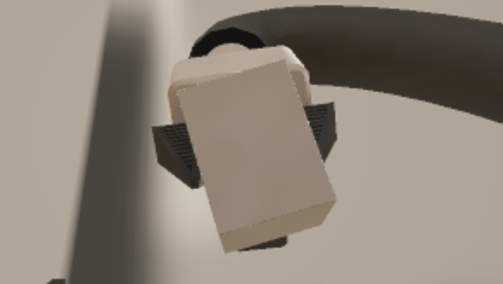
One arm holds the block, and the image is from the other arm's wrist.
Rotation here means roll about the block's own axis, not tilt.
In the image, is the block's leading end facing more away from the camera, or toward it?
Toward
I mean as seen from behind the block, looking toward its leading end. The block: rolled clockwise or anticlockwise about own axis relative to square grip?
Clockwise
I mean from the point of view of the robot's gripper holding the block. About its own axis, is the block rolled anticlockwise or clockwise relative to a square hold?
Clockwise
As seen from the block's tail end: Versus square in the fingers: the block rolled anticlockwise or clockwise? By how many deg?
9° clockwise
